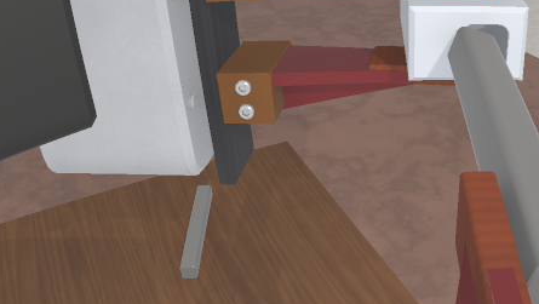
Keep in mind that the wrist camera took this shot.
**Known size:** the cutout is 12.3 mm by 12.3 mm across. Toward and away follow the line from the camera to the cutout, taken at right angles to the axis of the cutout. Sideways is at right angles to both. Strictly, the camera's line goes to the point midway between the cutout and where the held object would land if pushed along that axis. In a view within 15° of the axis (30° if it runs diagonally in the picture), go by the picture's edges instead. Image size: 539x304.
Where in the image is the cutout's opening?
(484, 46)
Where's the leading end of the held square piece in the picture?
(471, 47)
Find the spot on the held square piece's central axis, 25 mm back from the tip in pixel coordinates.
(486, 90)
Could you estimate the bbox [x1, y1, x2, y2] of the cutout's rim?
[461, 24, 509, 67]
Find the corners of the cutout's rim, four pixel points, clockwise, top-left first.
(463, 24), (509, 25), (505, 67), (461, 67)
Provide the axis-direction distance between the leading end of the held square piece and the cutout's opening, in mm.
0
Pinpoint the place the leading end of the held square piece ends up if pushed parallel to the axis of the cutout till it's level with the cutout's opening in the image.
(470, 47)
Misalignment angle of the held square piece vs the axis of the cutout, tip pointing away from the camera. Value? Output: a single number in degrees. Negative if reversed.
-2
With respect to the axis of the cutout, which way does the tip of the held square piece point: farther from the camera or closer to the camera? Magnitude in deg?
2 degrees closer
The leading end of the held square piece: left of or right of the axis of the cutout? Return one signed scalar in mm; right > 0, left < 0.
-4
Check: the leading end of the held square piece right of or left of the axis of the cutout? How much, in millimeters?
4 mm left
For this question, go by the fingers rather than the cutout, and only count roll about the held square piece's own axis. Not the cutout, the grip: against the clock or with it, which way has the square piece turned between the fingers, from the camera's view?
with
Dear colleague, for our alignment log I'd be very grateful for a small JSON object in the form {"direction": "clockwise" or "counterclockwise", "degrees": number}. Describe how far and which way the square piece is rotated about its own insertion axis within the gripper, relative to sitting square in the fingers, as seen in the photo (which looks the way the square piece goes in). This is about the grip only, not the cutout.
{"direction": "clockwise", "degrees": 19}
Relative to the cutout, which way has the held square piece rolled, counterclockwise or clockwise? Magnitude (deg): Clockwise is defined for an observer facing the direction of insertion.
19 degrees clockwise
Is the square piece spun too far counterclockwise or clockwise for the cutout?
Clockwise
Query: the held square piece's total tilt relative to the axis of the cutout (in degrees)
2
